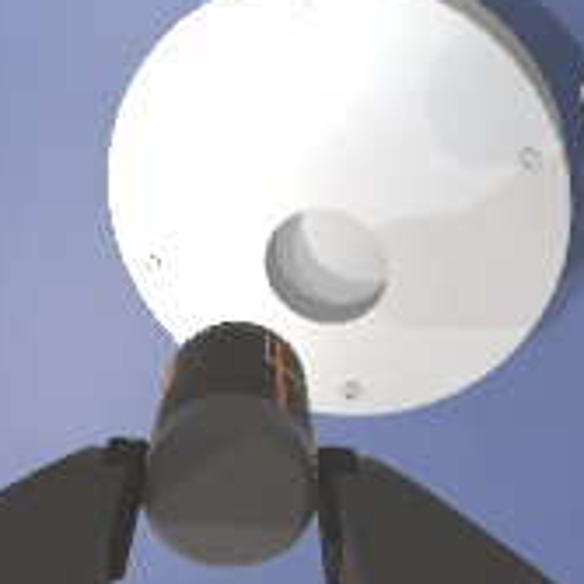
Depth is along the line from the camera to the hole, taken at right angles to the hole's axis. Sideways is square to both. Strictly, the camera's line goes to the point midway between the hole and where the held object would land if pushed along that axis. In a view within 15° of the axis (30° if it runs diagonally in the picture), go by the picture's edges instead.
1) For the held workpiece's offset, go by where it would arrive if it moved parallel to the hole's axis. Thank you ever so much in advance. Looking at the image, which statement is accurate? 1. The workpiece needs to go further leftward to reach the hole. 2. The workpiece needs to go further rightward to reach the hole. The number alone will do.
2
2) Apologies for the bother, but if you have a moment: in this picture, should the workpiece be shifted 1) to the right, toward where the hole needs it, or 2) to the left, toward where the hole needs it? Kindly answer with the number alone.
1
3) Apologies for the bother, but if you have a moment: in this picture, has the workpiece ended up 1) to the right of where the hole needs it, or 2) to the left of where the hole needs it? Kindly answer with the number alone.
2
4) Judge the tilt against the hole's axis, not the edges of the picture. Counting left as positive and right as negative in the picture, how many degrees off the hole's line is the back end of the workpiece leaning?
-11°
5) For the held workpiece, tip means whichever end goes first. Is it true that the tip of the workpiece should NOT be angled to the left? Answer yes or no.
yes
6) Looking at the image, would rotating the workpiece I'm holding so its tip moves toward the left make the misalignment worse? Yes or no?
Yes
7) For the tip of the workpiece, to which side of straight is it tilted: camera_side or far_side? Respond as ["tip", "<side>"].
["tip", "far_side"]
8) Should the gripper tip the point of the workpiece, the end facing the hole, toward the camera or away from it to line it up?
Toward the camera
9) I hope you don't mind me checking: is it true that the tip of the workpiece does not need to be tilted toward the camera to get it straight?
No
